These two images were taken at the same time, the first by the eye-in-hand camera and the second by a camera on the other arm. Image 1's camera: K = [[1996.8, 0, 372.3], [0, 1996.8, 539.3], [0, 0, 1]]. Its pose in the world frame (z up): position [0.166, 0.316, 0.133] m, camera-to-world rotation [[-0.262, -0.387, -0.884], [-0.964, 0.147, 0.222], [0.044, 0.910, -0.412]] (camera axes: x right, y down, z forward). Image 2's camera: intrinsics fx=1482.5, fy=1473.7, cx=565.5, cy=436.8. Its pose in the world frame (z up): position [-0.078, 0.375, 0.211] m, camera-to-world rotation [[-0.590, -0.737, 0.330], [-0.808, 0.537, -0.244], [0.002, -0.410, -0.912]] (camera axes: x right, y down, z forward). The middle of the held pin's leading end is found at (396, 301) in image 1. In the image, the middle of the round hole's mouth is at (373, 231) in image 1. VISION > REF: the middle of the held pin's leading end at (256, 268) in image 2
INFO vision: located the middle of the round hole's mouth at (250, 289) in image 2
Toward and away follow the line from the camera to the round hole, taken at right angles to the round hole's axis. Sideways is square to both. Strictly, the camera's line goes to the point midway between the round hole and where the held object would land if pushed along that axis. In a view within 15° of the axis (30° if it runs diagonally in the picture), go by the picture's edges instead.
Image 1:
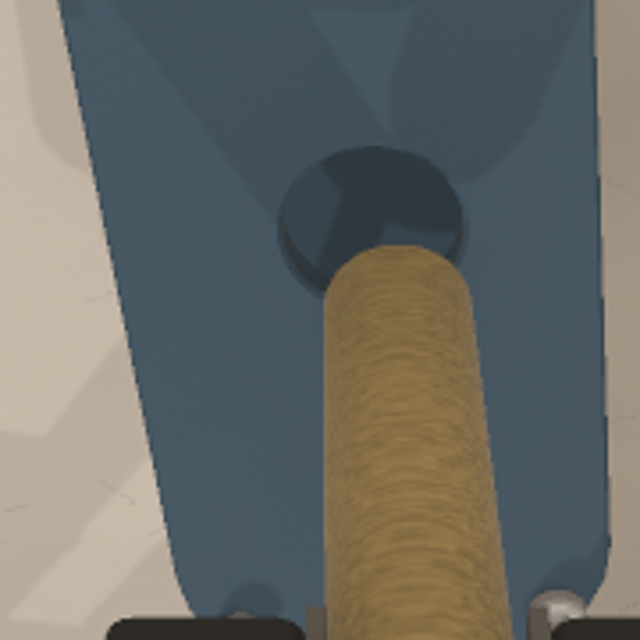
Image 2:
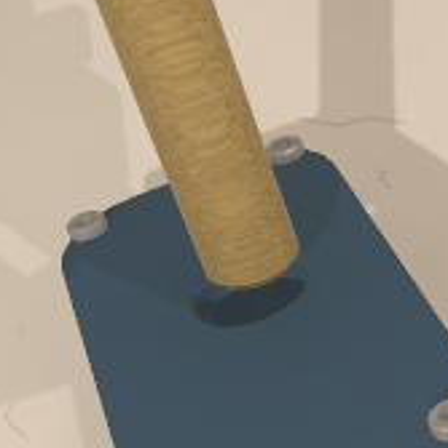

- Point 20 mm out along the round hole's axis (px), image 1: (373, 360)
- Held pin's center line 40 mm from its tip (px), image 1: (415, 594)
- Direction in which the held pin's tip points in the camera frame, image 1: [-0.02, -0.60, 0.80]
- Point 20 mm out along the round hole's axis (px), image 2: (196, 160)
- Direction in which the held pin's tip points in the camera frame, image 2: [0.19, 0.77, 0.61]
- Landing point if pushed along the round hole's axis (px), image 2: (268, 299)
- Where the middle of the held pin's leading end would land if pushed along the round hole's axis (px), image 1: (396, 271)
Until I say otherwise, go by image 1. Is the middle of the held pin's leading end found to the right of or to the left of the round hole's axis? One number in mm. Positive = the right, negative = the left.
2.0
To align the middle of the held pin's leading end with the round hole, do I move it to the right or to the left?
Left
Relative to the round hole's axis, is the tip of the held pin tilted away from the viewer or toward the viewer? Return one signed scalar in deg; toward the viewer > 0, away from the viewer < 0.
-2
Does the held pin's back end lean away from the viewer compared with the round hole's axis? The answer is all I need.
No
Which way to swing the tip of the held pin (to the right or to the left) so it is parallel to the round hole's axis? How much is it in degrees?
Right, 1 deg
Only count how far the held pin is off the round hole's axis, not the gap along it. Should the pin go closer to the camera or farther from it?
Closer
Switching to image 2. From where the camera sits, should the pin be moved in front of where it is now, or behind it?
behind
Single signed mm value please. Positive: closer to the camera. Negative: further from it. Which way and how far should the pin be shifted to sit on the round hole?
-4.0
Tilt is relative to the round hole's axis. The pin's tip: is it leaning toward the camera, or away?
toward
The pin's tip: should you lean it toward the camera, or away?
away
